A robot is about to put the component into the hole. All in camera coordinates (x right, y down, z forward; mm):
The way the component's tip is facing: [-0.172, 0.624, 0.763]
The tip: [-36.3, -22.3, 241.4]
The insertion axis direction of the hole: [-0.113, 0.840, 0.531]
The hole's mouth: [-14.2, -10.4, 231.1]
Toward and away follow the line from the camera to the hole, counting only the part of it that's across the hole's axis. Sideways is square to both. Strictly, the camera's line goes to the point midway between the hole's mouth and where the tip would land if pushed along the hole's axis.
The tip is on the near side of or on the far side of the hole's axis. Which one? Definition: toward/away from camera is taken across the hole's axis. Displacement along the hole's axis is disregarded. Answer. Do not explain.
Far side

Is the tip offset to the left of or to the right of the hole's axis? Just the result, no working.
Left

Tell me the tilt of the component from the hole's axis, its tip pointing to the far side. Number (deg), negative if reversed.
18

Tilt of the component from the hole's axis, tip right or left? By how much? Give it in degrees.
Left, 3°
